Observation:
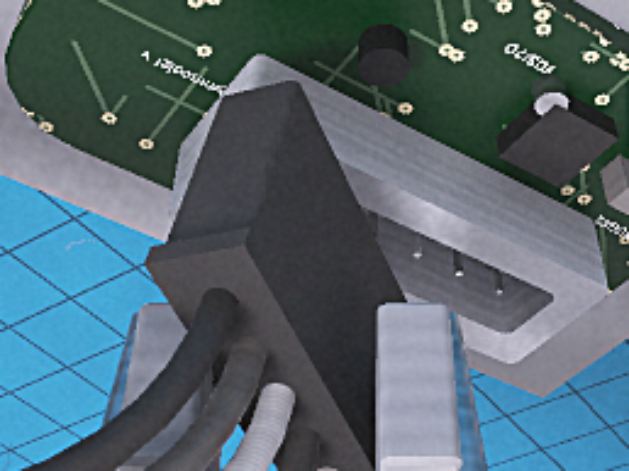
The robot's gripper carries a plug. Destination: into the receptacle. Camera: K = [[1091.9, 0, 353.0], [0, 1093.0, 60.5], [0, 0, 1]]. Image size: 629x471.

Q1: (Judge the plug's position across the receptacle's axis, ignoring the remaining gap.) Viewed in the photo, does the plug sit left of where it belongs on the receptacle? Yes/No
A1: Yes
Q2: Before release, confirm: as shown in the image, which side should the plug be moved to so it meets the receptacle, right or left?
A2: Right
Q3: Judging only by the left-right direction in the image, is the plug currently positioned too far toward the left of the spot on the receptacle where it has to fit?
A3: Yes
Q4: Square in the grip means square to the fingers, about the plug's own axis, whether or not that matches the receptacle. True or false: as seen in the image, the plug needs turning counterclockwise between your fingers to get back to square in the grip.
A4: False
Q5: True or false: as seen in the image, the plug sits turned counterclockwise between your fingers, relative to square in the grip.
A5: True
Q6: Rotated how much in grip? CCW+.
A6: +21°
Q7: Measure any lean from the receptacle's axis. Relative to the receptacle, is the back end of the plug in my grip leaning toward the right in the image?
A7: No
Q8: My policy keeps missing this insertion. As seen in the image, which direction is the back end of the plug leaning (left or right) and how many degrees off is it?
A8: Left, 8 degrees
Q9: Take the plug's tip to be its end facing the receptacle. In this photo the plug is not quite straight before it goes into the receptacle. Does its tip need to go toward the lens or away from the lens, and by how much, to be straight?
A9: Toward the lens, 5°
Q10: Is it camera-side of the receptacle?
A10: Yes.
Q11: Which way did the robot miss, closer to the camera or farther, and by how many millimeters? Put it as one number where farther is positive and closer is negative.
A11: -8.0 mm
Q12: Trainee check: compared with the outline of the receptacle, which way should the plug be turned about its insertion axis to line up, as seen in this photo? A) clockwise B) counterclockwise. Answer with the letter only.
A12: B
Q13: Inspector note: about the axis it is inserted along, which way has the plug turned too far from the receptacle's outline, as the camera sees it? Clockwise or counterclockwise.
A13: clockwise
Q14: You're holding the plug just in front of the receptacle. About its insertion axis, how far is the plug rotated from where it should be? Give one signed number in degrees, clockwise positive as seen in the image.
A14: +34°
